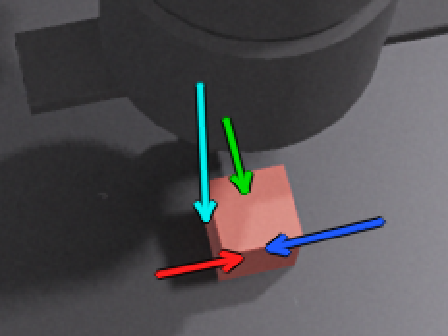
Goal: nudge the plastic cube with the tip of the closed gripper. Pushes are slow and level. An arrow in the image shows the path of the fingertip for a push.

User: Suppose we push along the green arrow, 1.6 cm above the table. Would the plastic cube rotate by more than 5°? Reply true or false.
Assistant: false
